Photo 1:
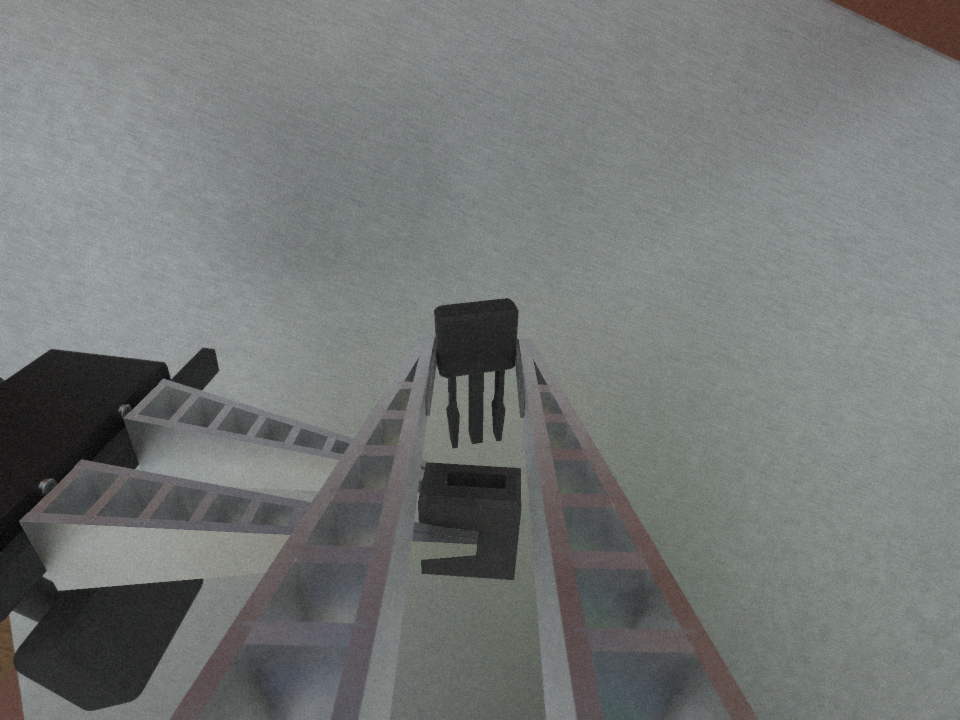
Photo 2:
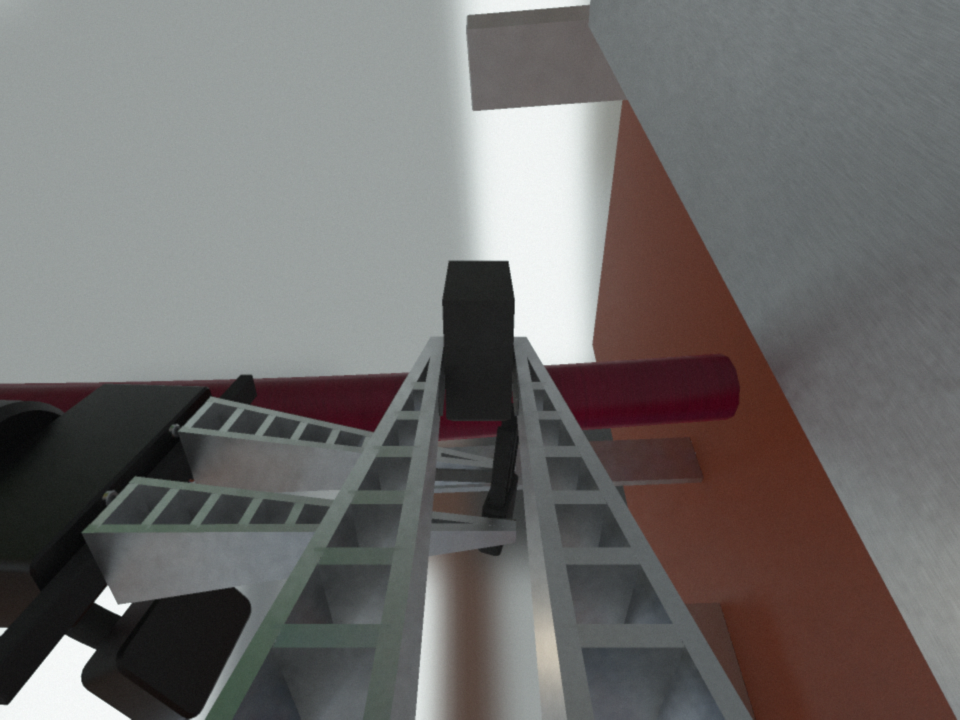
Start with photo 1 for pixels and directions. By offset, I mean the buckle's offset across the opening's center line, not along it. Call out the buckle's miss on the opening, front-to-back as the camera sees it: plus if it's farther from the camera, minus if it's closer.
+9.1 mm
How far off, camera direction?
9.1 mm too far from the camera.
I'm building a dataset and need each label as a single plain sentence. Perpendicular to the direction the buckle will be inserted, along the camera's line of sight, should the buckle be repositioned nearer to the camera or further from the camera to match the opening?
It should be repositioned nearer to the camera.
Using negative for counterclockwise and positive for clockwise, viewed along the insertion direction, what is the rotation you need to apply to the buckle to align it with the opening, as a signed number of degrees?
+16°
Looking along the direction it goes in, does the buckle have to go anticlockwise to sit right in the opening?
No
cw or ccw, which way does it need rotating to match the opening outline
cw
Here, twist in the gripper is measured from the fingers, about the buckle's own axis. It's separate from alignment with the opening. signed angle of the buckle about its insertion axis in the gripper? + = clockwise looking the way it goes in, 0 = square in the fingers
-13°
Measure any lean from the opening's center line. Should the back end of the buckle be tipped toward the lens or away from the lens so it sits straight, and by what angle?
Away from the lens, 5°
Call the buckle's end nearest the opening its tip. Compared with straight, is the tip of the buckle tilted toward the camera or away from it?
The tip is tilted 5° away from the camera.
